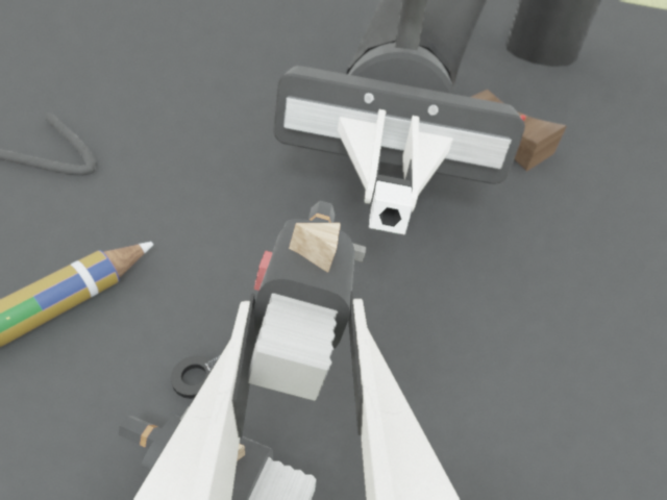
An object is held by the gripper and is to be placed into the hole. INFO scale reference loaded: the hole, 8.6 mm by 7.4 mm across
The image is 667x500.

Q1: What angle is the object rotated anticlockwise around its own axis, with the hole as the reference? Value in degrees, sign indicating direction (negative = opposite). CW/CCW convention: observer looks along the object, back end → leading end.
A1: -7
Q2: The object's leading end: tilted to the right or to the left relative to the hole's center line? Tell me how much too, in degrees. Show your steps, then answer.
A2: Leading end at [323, 210]
50 mm back along its center line: [303, 301]
If it were straight, that would be at [296, 295]
The difference has a component of 7.2 px to the right
At about 3.98 px/mm, that's 7.2 / 3.98 = 1.8 mm
Its back end leans asin(1.8 / 50) = 2° that way, so its leading end points to the left
Answer: 2° left
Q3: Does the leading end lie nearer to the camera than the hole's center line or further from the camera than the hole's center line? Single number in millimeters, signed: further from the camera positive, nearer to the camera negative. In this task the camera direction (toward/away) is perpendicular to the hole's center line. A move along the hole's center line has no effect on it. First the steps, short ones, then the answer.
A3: Leading end at [323, 210], hole at [390, 217]
Gap along the axis ≈ 5.5 mm
Pushed straight in, it lands at [325, 204]
Its miss has a component of 2.5 px nearer to the camera
Scale that way ≈ 2.6 px/mm
Offset = 2.5 / 2.6 = 1.0 mm
Answer: -1.0
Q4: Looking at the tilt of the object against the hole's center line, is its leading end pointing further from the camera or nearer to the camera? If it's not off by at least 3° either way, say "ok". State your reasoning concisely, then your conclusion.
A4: Leading end at [323, 210]
50 mm back along its center line: [303, 301]
If it were straight, that would be at [296, 295]
The difference has a component of 5.2 px further from the camera
At about 3.22 px/mm, that's 5.2 / 3.22 = 1.6 mm
Its back end leans asin(1.6 / 50) = 2° that way, so its leading end points nearer to the camera
Answer: ok
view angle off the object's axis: 28°
